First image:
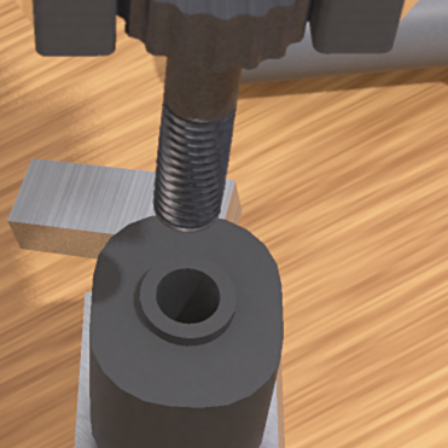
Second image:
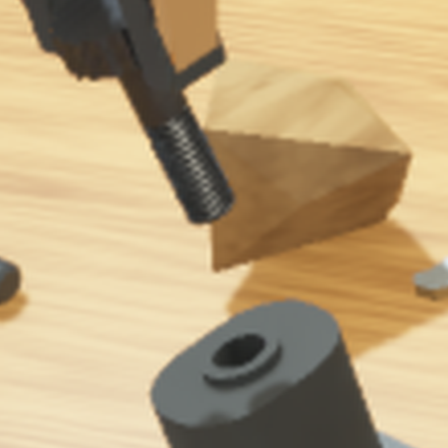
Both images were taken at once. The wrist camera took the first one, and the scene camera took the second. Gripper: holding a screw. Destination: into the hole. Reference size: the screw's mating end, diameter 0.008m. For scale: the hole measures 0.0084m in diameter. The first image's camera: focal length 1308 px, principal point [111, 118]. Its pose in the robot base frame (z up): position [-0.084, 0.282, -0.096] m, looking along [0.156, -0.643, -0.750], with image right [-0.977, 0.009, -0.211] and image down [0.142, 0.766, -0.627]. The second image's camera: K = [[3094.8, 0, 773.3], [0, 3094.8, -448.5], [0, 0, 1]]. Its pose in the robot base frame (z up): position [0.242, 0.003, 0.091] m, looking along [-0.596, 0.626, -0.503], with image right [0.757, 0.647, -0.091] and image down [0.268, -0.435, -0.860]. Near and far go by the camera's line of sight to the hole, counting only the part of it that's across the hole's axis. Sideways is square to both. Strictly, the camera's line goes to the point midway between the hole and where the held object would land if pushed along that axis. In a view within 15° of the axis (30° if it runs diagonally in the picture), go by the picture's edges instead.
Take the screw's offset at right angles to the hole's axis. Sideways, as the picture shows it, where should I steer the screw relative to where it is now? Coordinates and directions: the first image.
Further right

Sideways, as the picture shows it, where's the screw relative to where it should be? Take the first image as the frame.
Too far left

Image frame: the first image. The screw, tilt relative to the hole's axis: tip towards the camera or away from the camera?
Towards

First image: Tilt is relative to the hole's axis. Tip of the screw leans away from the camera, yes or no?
No

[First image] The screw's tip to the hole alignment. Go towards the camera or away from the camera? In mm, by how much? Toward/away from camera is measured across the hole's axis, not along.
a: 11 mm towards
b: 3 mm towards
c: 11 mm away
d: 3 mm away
d

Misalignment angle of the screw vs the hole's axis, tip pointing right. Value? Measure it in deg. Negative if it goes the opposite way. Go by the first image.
-1

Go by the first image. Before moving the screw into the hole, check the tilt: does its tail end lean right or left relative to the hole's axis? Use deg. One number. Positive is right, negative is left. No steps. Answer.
1

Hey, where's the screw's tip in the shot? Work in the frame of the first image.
[186, 207]

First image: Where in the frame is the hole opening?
[188, 295]

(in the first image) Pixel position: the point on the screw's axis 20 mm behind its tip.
[202, 82]

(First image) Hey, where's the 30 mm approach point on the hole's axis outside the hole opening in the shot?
[203, 154]

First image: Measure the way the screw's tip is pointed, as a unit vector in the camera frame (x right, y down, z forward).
[-0.04, 0.69, 0.72]

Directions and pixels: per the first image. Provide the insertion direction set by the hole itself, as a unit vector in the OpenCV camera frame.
[-0.01, 0.63, 0.77]

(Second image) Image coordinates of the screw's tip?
[211, 209]

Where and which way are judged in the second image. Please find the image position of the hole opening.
[239, 351]

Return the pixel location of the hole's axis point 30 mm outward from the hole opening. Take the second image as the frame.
[176, 185]

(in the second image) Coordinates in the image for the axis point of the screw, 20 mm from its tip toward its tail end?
[158, 101]

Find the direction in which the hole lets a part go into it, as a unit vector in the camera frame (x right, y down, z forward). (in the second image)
[0.25, 0.90, 0.35]

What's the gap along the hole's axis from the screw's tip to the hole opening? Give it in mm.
24 mm

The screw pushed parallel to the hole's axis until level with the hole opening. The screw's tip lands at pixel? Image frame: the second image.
[261, 342]

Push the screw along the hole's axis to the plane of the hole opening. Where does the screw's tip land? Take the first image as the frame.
[176, 316]

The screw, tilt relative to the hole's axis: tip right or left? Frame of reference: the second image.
Right
